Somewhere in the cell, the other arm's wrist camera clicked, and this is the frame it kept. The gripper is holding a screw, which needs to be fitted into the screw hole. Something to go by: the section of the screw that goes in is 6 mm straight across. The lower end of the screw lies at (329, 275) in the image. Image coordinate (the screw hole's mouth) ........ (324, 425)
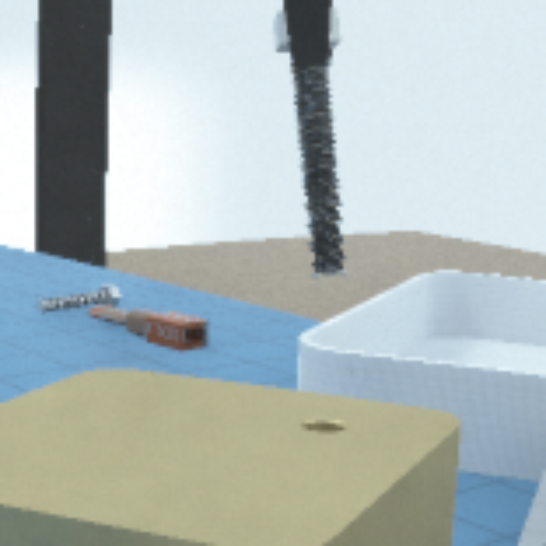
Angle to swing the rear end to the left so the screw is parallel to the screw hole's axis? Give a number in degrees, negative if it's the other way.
-8

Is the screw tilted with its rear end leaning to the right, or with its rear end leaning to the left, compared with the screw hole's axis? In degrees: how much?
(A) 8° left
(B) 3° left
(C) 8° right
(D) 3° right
A

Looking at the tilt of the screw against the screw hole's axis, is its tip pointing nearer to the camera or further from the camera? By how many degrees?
Nearer, 10°
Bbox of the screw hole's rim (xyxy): [302, 419, 345, 431]
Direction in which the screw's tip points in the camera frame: [0.09, 0.98, 0.18]
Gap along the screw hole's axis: 23.4 mm
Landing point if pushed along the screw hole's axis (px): (323, 423)
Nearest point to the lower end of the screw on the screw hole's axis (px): (330, 276)
